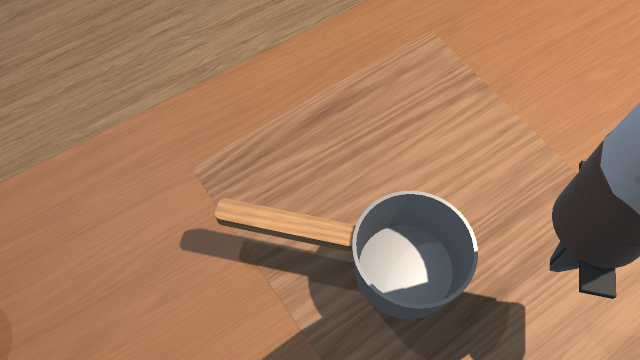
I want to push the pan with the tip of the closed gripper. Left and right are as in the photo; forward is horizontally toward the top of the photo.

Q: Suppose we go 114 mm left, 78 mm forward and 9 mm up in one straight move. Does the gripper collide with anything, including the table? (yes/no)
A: no
